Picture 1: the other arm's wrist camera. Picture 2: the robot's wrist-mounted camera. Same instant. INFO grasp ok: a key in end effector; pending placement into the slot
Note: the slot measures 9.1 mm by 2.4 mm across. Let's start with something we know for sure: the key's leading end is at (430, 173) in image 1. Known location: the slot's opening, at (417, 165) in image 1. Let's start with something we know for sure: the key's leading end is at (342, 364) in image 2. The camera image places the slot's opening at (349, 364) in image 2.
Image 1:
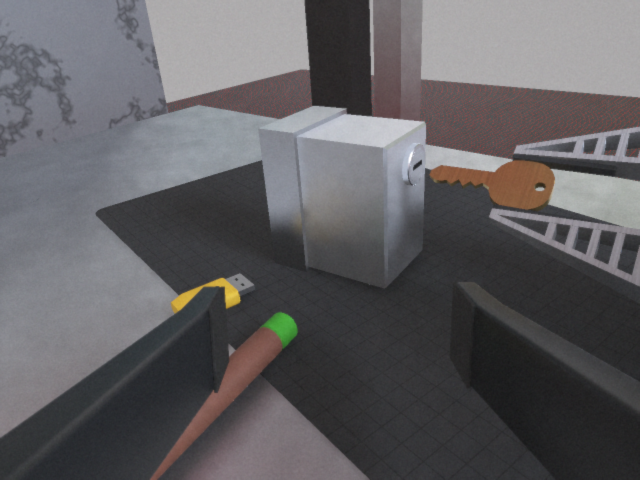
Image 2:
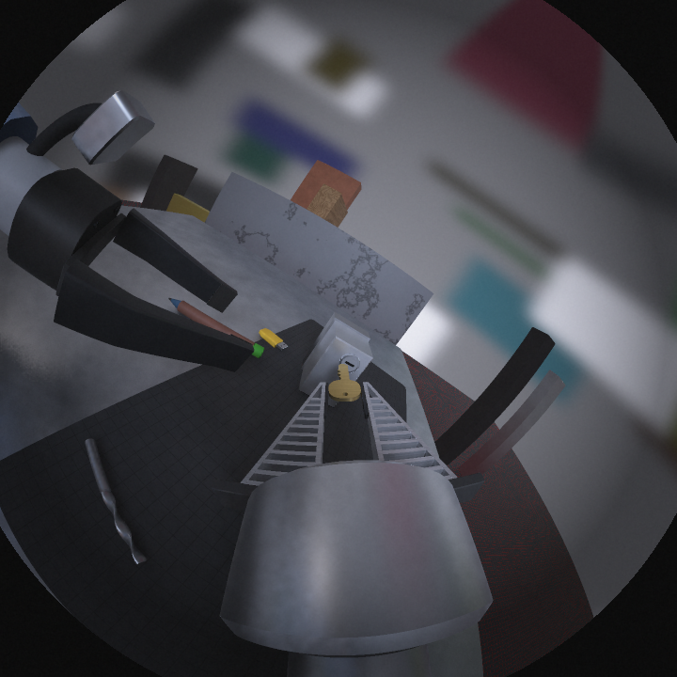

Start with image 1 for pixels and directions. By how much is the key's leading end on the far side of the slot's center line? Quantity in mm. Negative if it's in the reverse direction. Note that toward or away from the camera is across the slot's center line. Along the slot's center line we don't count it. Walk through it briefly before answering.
Image 1: tip at (430, 173), slot at (417, 165)
Image 2: tip at (342, 364), slot at (349, 364)
Let g be the gap along the axis, d the offset away from image 1's camera, and s the offset downward in image 1
s ≈ 2.8 mm
In image 1 it looks 6.0 mm out along the axis: 0.92 g + 0.38 d = 6.0
In image 2 it looks -0.2 mm out along the axis: 0.48 g + 0.77 d + 0.42 s = -0.2
Solving: g = 9.8 mm, d = -7.9 mm
Final answer: -7.9

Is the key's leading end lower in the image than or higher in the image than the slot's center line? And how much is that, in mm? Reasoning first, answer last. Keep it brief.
Tip at (430, 173), slot at (417, 165)
Gap along the axis ≈ 9.8 mm
Pushed straight in, it lands at (409, 170)
Its miss has a component of 6.6 px down in the image
Scale that way ≈ 2.35 px/mm
Offset = 6.6 / 2.35 = 2.8 mm
Final answer: 2.8 mm lower

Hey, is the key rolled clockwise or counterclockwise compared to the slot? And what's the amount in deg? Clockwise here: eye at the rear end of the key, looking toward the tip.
32 degrees counterclockwise

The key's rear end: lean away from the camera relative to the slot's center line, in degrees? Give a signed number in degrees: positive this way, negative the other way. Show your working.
If it were straight, the key would be seen about 69° from end-on
It's seen about 70° from end-on
Its rear end leans 70 - 69 = 1° away from the camera, so its tip points toward the camera
Final answer: 1
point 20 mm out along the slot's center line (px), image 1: (461, 171)
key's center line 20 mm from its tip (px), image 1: (478, 180)
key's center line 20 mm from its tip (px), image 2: (343, 377)
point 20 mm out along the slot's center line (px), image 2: (351, 376)
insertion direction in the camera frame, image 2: [0.00, -0.35, 0.94]
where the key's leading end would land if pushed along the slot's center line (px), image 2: (341, 359)

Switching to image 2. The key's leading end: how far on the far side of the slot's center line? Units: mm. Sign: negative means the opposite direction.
-5.4

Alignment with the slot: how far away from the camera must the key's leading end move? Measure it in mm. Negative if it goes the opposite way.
5.4
